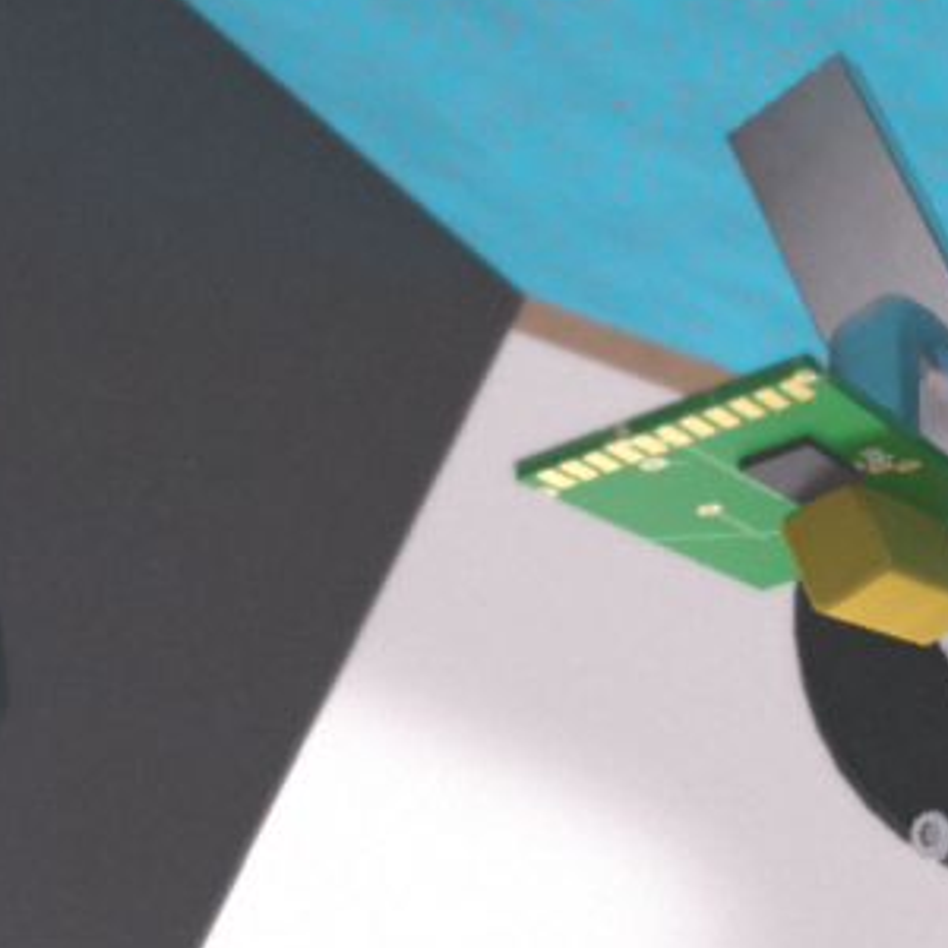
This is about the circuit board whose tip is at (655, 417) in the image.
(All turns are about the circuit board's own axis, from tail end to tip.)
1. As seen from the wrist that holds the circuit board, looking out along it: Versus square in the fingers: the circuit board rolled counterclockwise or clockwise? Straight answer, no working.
Counterclockwise
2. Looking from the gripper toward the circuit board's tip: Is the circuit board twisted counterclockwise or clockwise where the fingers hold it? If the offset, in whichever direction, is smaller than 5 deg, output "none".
Counterclockwise
